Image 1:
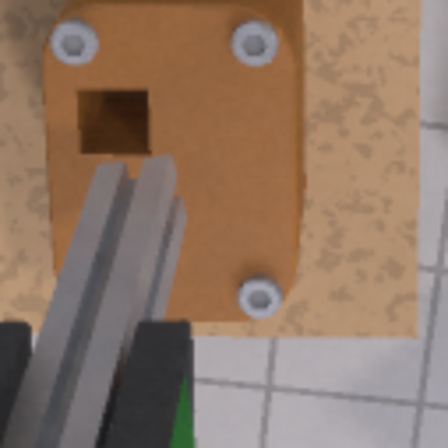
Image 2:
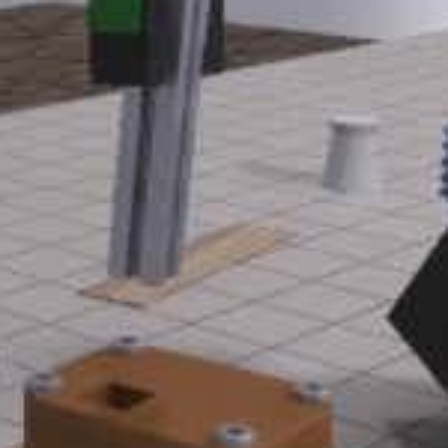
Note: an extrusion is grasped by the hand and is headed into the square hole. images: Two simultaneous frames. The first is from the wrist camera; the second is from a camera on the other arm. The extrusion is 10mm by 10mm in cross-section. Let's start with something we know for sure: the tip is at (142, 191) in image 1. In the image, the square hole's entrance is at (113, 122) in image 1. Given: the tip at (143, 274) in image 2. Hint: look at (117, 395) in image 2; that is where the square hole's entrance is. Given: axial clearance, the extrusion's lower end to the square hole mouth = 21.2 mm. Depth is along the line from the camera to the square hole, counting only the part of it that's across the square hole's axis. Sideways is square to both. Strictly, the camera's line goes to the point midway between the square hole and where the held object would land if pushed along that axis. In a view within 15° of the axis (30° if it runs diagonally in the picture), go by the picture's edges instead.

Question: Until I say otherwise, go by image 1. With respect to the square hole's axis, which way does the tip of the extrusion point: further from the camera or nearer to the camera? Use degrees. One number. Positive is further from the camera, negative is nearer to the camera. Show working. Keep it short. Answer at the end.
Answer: If it were straight, the extrusion would be seen about 29° from end-on
It's seen about 34° from end-on
Its back end leans 34 - 29 = 5° further from the camera, so its tip points nearer to the camera
Answer: -5
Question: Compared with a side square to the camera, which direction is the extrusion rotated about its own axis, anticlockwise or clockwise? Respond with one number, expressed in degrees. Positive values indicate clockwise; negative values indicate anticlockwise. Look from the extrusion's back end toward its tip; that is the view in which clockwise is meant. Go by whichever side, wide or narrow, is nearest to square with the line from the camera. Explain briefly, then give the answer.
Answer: Across its tip, its midline runs from (106, 196) to (179, 186)
Square to the camera, that would run from (106, 181) to (179, 200)
So it's rolled about 26° anticlockwise
Answer: -26
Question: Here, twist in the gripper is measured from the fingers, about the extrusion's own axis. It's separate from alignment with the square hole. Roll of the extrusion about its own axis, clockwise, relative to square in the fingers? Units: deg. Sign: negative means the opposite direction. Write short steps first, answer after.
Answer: Across its tip, its midline runs from (106, 196) to (179, 186)
Square in the fingers, that would run from (105, 190) to (180, 191)
So it's rolled about 10° anticlockwise
Answer: -10
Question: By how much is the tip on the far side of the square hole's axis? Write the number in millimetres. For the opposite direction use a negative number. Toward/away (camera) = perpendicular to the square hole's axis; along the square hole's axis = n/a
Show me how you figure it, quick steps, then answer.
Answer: Image 1: tip at (142, 191), square hole at (113, 122)
Image 2: tip at (143, 274), square hole at (117, 395)
Let g be the gap along the axis, d the offset away from image 1's camera, and s the offset to the right in image 1
s ≈ 7.2 mm
In image 1 it looks 7.0 mm out along the axis: 0.46 g + 0.89 d - 0.03 s = 7.0
In image 2 it looks 22.1 mm out along the axis: 0.93 g - 0.3 d + 0.2 s = 22.1
Solving: g = 21.3 mm, d = -2.9 mm
Answer: -2.9
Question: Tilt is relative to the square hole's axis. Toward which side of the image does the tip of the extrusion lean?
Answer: Left
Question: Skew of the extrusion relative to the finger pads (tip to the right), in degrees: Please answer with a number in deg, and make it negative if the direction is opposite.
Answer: 2
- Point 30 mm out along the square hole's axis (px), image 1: (71, 224)
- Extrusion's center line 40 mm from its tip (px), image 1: (83, 398)
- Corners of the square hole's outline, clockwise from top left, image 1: (76, 89), (148, 89), (150, 155), (79, 154)
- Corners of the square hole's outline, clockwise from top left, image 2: (76, 397), (111, 381), (157, 394), (123, 411)
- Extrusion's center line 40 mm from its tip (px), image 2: (164, 56)
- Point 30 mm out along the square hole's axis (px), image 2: (119, 236)
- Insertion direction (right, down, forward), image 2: [0.01, 0.95, 0.33]
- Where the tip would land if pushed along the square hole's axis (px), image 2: (141, 383)
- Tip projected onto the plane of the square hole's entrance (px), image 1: (166, 122)
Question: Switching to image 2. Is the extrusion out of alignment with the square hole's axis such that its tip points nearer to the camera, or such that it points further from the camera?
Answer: Further
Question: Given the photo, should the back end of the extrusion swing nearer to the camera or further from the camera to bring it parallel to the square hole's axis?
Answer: Further
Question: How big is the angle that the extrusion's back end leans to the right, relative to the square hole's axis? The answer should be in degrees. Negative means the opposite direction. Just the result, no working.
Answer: 4
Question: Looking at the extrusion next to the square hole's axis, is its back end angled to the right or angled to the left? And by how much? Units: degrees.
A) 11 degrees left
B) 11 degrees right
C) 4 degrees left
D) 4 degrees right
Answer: D
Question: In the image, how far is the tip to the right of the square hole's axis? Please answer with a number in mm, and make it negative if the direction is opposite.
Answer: 4.4
